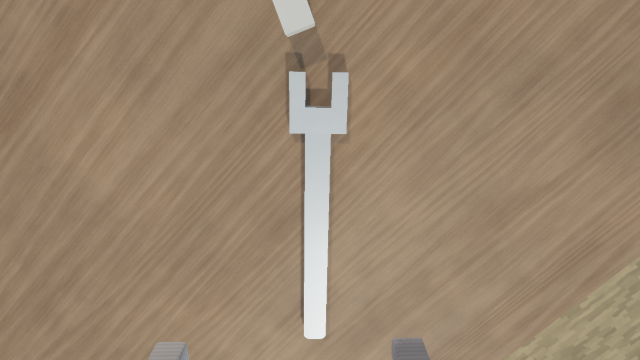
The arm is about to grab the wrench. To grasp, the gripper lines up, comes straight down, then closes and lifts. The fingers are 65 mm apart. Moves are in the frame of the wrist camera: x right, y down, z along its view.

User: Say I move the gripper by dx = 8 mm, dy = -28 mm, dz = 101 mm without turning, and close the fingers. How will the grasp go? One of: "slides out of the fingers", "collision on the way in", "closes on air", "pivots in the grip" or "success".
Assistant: success

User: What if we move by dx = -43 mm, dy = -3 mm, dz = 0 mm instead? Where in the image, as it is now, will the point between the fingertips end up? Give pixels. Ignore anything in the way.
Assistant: [156, 337]

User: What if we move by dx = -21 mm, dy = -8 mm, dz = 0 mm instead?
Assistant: [225, 321]
